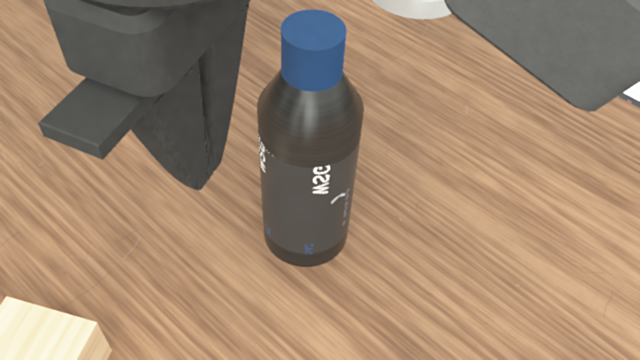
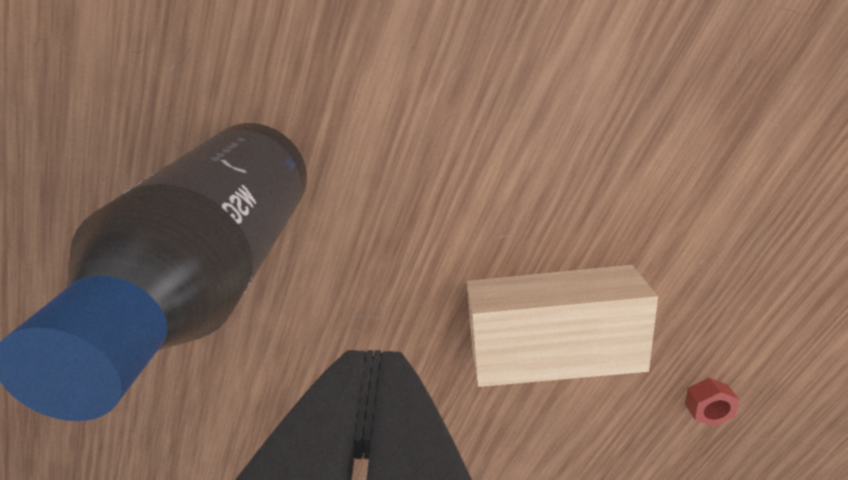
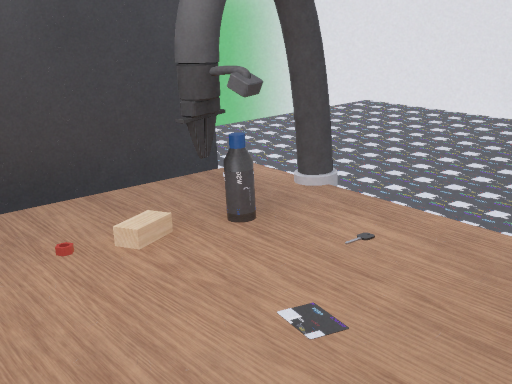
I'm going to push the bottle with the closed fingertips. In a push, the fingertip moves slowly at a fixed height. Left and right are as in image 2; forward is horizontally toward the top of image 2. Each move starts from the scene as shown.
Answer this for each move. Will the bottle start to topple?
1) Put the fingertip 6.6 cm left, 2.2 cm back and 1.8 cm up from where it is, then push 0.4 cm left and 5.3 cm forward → Yes
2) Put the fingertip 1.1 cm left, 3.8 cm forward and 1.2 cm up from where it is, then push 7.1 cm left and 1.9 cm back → Yes
